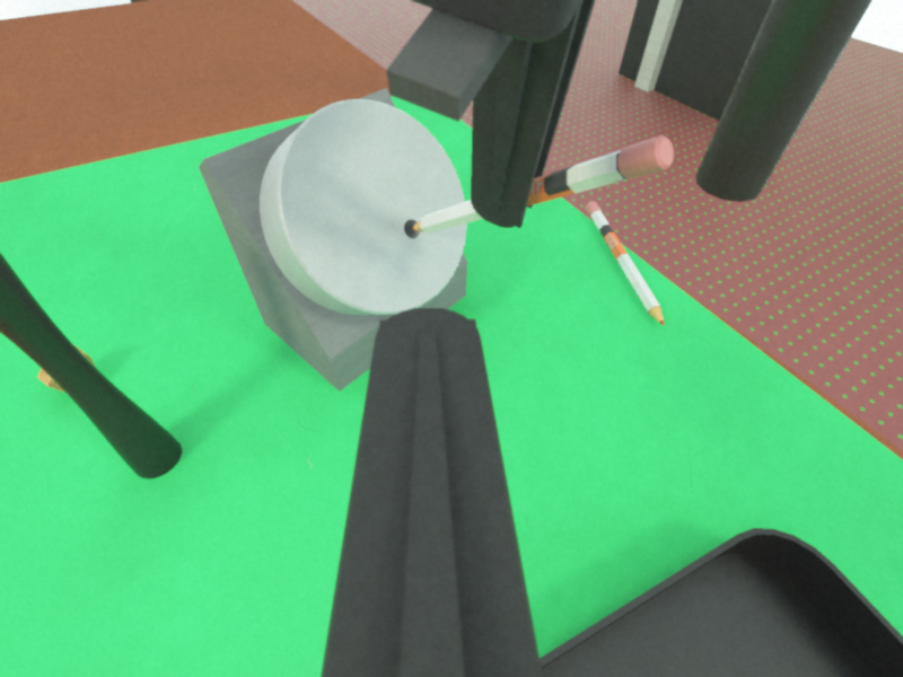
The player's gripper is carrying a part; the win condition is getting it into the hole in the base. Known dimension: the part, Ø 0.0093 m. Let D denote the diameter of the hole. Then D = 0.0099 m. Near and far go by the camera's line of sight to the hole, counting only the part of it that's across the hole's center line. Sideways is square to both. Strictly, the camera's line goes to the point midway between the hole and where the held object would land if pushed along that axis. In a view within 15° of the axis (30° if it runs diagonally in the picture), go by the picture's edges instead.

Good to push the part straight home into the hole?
Yes. It's lined up and straight, so push it straight in.
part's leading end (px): (412, 228)
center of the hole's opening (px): (412, 228)
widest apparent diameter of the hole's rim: 20 px
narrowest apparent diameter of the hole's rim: 16 px
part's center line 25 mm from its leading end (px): (440, 220)
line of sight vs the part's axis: 34°
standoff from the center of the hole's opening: 0.2 mm
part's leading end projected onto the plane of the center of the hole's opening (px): (412, 228)
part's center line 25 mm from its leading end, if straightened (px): (440, 220)
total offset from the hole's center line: 0.1 mm
